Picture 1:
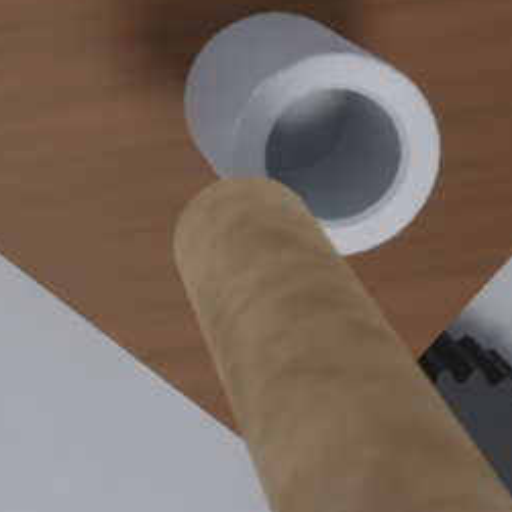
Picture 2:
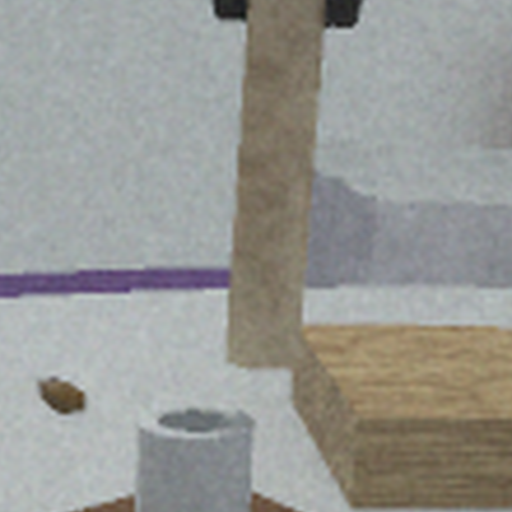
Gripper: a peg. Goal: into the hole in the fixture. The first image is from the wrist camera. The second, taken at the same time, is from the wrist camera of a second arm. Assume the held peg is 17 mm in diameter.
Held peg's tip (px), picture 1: [244, 242]
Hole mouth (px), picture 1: [334, 156]
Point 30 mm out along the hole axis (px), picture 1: [406, 222]
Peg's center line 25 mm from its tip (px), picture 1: [288, 324]
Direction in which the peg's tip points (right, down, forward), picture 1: [0.05, -0.24, 0.97]
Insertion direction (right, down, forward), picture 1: [0.04, -0.20, 0.98]
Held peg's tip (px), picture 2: [261, 361]
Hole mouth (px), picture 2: [195, 418]
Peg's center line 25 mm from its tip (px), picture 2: [269, 254]
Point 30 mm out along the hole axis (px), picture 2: [199, 291]
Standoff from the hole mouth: 12.8 mm
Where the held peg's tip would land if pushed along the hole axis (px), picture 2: [259, 414]
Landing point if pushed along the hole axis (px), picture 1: [225, 213]
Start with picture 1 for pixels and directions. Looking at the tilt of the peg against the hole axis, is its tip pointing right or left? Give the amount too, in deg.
1 deg right
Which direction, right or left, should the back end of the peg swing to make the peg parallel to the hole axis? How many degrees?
1 deg right
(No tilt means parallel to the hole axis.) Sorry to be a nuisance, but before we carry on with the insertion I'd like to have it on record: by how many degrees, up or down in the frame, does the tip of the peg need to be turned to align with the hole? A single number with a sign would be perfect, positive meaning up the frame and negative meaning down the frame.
-3°
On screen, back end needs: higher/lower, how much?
Higher, 3°
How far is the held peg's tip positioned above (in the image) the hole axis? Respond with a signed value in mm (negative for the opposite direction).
-7.7
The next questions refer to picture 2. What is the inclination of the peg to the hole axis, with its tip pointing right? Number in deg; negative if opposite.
-1
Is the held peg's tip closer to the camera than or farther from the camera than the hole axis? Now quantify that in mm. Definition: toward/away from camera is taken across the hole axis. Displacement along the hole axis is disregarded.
5.1 mm farther
